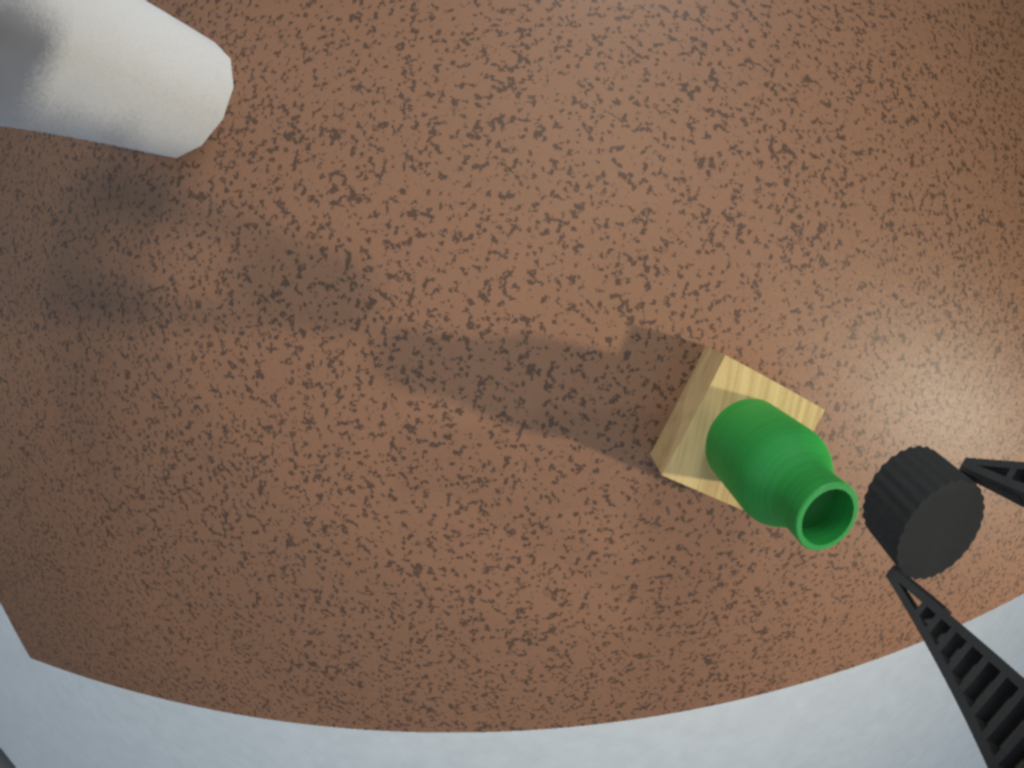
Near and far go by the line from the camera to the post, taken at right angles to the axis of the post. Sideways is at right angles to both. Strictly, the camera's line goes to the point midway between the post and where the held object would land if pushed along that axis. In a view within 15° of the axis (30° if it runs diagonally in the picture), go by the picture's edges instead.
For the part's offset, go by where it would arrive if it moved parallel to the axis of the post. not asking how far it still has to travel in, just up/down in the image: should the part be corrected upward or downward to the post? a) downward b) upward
a
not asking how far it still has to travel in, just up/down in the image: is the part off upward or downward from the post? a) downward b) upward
b
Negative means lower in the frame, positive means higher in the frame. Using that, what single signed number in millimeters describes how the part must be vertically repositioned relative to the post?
-21.8 mm
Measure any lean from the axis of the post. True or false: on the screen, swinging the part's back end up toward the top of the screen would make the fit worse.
False
